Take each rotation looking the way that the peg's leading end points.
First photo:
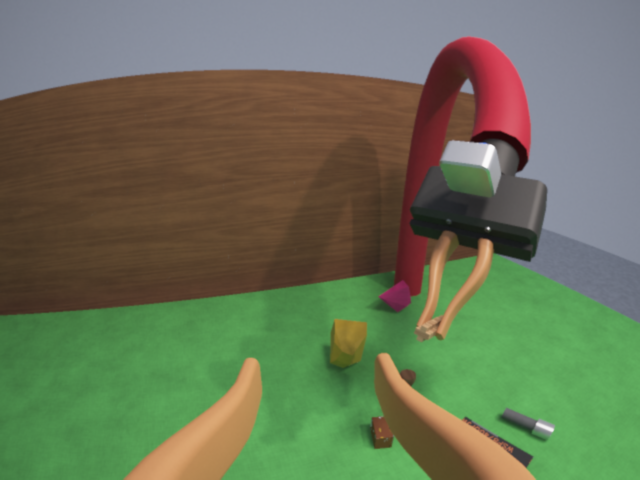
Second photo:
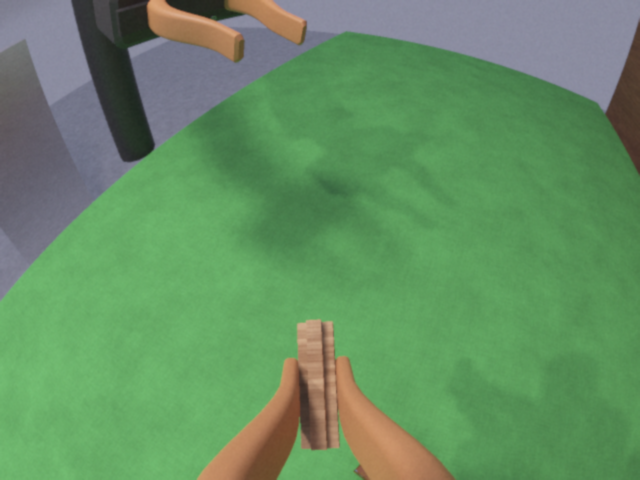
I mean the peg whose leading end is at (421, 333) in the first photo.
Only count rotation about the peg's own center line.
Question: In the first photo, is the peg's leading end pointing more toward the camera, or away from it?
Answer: Toward
